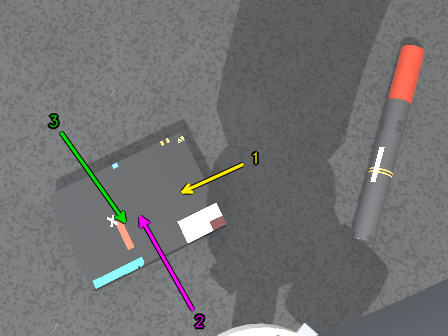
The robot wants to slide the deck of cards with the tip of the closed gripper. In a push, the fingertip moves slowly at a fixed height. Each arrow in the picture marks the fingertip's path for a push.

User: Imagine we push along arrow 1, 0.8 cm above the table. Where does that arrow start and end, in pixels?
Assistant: From (242, 164) to (183, 191)

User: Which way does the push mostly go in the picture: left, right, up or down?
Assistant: left

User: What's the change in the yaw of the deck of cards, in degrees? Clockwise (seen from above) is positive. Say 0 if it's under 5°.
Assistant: 0
